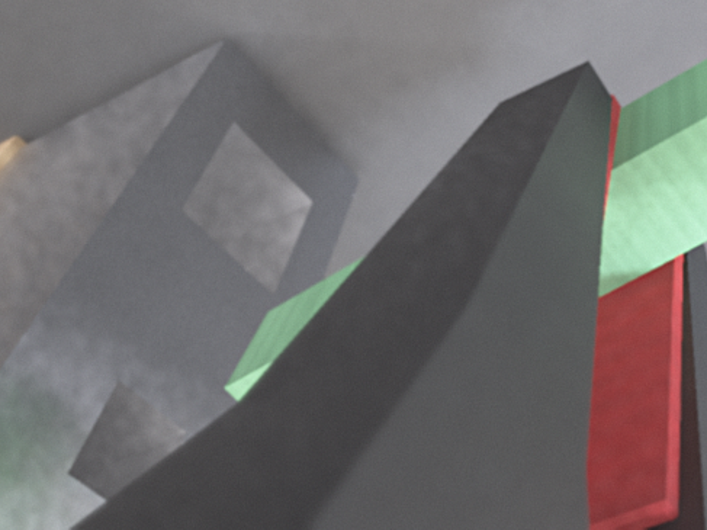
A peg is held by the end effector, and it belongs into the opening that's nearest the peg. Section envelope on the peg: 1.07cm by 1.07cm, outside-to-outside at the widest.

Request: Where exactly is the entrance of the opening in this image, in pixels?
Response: [131, 451]
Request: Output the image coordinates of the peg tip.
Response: [277, 384]
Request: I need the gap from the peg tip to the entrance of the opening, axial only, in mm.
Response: 21.2 mm
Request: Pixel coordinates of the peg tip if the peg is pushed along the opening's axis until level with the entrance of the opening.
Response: [126, 447]
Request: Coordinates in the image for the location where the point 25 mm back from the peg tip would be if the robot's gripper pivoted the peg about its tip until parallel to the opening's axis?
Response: [474, 302]
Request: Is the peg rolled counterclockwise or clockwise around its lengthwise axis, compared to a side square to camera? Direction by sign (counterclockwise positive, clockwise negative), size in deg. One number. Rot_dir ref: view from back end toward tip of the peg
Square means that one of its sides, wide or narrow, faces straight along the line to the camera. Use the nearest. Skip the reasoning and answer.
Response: +28
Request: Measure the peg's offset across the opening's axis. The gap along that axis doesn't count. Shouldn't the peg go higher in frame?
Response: No
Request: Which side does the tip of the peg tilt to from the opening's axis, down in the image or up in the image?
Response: Down
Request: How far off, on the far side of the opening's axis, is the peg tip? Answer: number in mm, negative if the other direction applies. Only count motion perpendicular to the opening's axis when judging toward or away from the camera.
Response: -0.4
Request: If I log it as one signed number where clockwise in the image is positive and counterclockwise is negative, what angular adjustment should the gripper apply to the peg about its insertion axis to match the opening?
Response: -9°
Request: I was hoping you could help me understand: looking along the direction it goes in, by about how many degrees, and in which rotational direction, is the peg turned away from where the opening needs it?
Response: 9° clockwise
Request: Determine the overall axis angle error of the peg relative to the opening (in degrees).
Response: 5 deg
